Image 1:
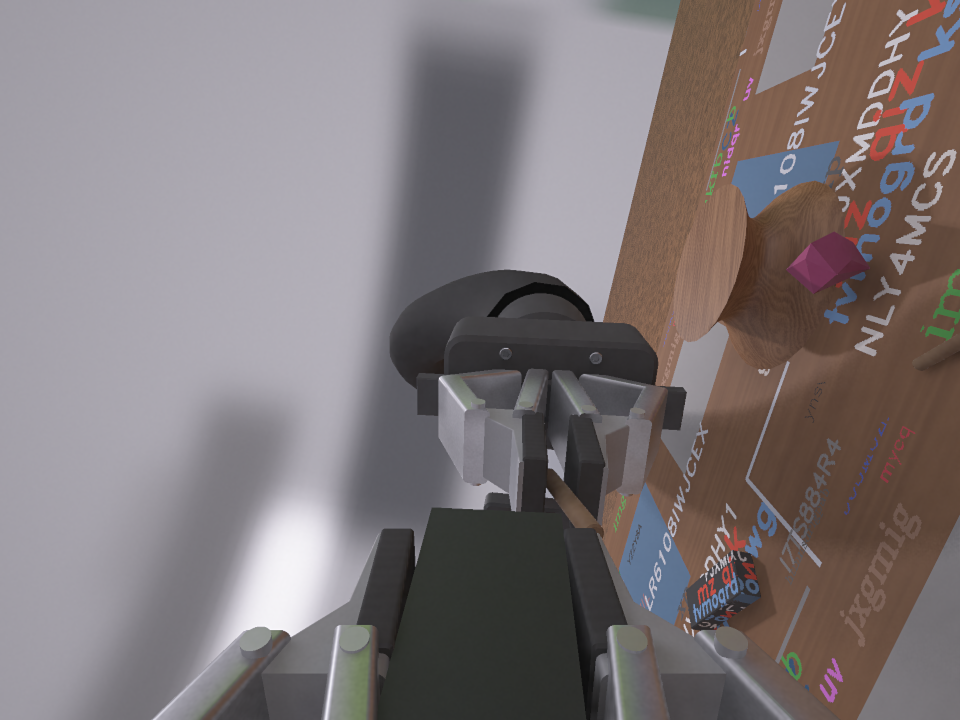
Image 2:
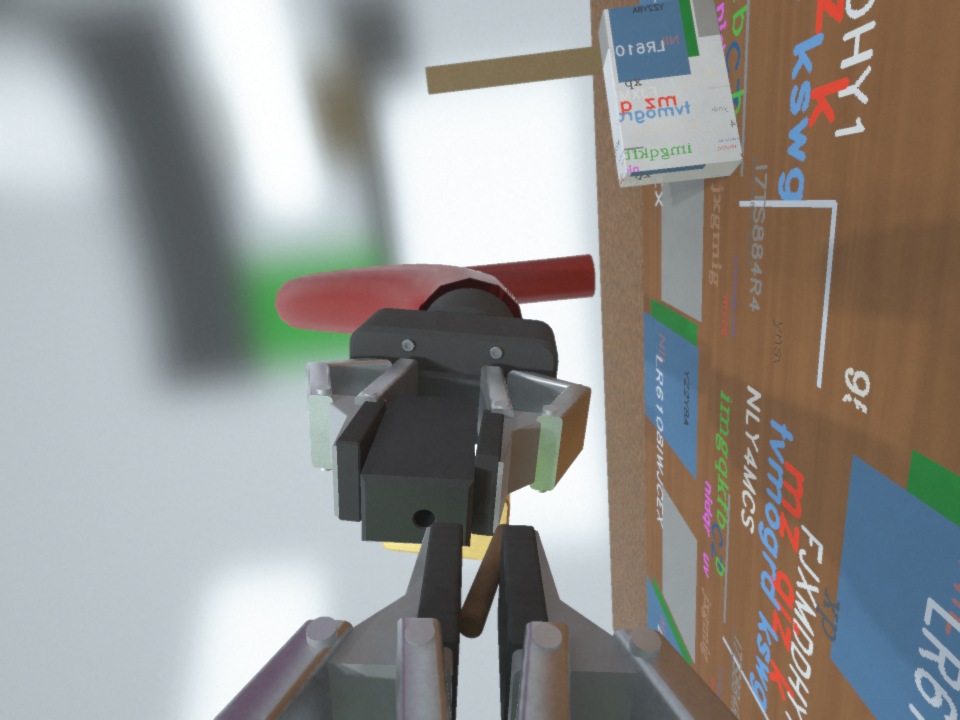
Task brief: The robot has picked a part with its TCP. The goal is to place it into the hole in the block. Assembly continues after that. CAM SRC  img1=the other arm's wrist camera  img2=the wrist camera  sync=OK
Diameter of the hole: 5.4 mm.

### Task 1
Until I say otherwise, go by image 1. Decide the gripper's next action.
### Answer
Swing the part's tail end 15° right and 9° toward the camera, pivoting on its tip. Move the part 20.5 mm left and 2.5 mm toward the camera. Then slide it straight in.
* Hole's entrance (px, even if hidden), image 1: (505, 540)
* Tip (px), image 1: (594, 535)
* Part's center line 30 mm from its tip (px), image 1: (554, 484)
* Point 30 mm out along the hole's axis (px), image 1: (508, 470)
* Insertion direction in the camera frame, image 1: [-0.08, 0.33, -0.94]
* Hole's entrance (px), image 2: (424, 519)
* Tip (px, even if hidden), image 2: (505, 532)
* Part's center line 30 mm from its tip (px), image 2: (477, 604)
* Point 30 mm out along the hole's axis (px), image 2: (409, 613)
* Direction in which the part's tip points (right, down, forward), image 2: [0.24, -0.14, 0.96]
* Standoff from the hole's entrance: 3.6 mm
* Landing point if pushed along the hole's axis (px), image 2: (504, 523)
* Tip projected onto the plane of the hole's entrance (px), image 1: (596, 545)

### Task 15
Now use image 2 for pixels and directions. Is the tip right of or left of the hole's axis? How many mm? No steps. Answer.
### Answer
Right, 20.6 mm

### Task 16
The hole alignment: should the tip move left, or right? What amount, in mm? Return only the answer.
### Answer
Left, 20.6 mm

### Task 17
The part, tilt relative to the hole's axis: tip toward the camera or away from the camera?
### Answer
Away

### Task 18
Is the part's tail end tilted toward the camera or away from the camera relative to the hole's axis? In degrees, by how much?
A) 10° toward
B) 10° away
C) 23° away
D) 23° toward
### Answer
A
